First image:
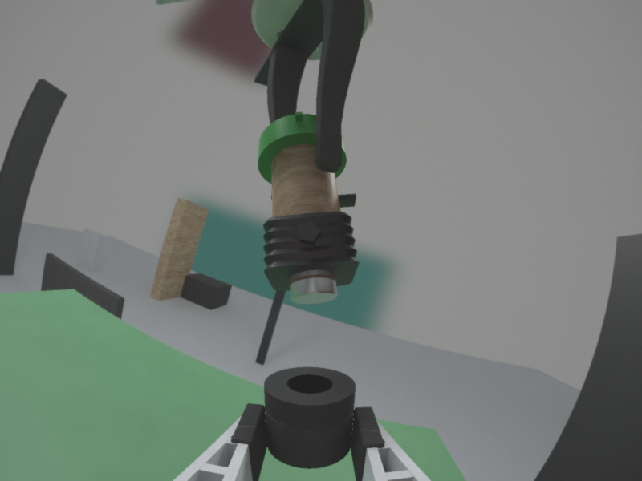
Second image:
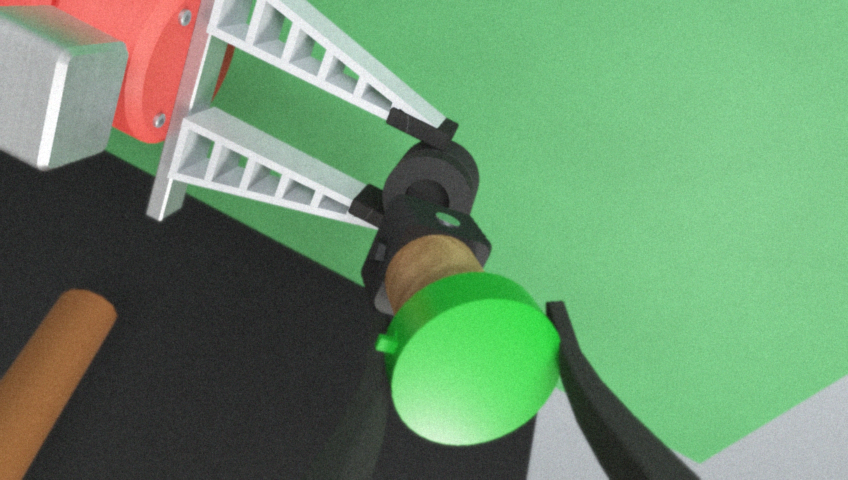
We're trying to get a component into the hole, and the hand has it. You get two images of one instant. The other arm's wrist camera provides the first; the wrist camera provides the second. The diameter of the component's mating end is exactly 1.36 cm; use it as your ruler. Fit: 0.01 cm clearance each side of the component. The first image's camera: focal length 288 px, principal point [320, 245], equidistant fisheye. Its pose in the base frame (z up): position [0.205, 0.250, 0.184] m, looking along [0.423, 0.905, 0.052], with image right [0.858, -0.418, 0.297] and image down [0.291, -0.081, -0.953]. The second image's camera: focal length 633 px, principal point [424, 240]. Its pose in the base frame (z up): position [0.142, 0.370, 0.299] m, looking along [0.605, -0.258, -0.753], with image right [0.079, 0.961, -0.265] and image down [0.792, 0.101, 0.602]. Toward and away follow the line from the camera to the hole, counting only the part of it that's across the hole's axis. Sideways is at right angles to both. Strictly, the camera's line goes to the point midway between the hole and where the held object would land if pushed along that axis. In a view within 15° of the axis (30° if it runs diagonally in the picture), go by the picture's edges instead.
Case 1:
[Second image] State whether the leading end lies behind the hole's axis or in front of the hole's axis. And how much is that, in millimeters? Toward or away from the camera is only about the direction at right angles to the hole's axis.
behind, 1 mm
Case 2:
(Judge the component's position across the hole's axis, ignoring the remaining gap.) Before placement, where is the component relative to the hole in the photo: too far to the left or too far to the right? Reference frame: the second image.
It's too far to the right.
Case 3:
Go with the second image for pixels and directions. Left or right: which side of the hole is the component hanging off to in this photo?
right
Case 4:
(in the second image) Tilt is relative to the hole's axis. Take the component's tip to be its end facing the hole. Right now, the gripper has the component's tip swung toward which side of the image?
Left
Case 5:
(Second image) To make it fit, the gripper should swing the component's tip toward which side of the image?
Right
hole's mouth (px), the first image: [309, 383]
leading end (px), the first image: [314, 298]
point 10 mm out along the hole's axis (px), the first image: [310, 353]
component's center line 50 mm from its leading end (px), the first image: [302, 163]
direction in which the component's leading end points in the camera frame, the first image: [0.10, 0.91, -0.41]
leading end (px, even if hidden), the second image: [412, 238]
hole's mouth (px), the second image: [426, 200]
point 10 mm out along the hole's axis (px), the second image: [420, 212]
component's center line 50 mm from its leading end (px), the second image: [465, 346]
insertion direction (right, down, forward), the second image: [0.18, -0.39, 0.90]
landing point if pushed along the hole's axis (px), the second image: [429, 205]
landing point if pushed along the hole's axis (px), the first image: [312, 381]
